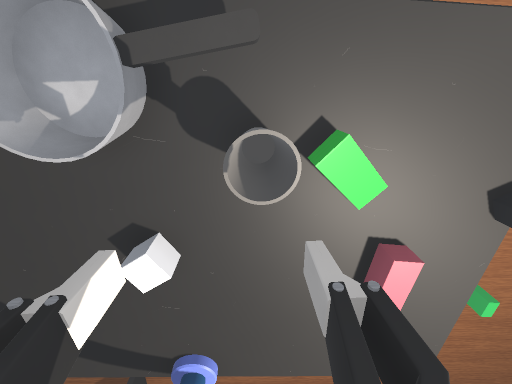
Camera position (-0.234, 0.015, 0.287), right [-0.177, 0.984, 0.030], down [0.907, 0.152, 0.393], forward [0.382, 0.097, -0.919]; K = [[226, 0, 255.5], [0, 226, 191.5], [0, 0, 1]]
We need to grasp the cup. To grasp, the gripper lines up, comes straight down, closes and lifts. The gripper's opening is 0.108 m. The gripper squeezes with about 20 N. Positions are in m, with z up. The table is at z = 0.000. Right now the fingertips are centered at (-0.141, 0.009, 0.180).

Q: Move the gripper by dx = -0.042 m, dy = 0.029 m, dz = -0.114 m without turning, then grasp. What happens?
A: It's held firmly, and lifts cleanly.
